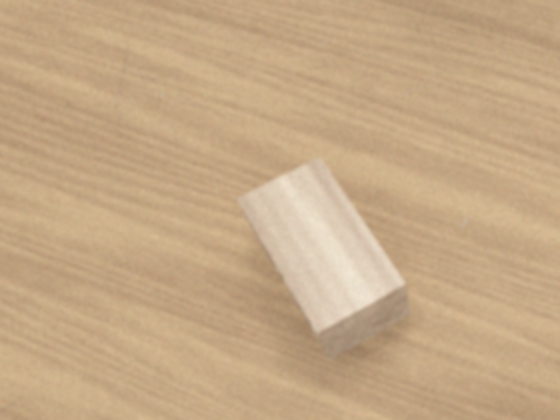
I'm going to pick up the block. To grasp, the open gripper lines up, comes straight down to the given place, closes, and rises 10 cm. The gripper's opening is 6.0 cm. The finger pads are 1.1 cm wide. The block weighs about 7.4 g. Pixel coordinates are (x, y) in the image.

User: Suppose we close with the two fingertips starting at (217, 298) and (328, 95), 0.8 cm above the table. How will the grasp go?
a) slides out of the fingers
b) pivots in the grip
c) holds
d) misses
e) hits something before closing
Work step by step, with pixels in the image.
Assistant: Way in: clear.
The fingers overlap it by 0.8 cm from their tips.
They meet a corner or a slope.
That's too steep for friction to hold.
Answer: a
